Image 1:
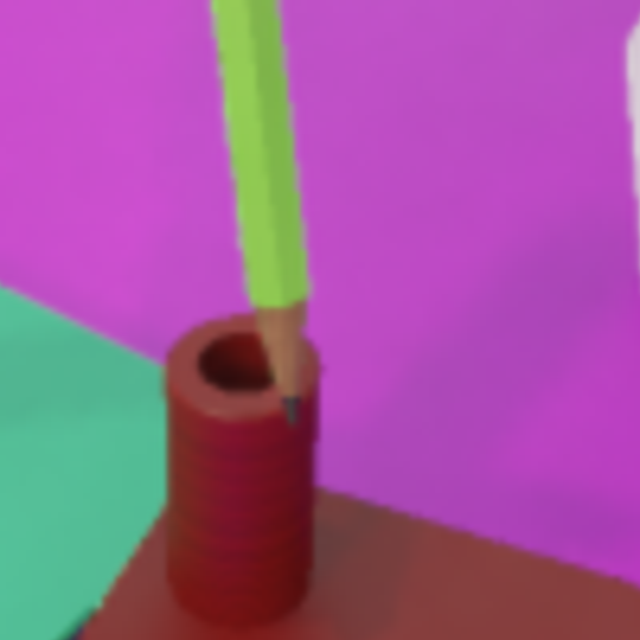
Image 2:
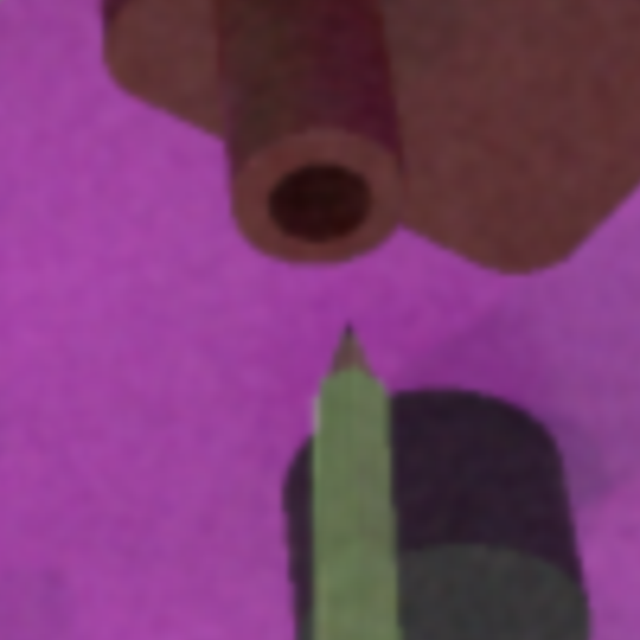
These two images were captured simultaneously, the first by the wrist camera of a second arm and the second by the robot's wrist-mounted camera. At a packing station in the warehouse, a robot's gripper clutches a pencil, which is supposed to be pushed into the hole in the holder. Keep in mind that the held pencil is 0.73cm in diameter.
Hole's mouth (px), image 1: [242, 363]
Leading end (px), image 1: [293, 424]
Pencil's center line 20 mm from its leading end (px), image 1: [274, 254]
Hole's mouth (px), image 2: [320, 203]
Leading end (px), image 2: [348, 326]
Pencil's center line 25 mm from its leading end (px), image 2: [352, 448]
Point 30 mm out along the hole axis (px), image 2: [345, 421]
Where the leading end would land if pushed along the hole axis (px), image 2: [345, 305]
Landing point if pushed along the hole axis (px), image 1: [293, 444]
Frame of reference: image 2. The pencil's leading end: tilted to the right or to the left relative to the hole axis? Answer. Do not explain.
Right
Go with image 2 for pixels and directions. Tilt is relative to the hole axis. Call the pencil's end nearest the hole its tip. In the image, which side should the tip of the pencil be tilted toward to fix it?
Left
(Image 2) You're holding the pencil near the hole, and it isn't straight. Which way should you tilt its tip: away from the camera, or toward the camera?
toward
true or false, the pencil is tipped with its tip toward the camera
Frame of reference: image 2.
false
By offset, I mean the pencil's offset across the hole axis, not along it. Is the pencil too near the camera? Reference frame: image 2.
No
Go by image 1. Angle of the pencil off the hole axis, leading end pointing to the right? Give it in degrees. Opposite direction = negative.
8
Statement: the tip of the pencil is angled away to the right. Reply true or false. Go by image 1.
true
